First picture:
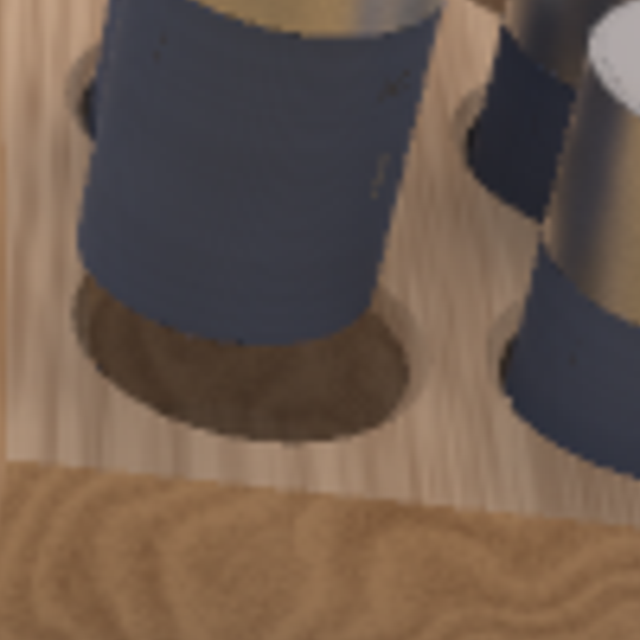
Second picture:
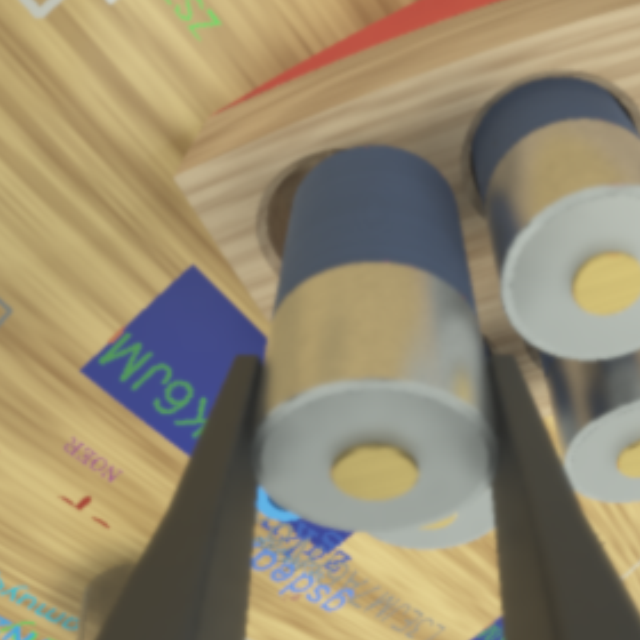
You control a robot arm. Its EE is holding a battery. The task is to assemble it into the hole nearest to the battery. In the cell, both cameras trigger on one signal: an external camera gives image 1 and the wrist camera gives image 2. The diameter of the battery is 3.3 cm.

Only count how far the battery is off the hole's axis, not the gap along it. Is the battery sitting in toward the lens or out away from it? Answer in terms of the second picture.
in
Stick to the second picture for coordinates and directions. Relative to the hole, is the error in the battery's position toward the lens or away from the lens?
Toward the lens
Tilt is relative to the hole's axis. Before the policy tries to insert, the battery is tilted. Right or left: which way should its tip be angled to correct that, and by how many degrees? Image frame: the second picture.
Right, 2 degrees
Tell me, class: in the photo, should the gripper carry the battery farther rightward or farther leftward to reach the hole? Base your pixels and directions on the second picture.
It should carry it farther leftward.
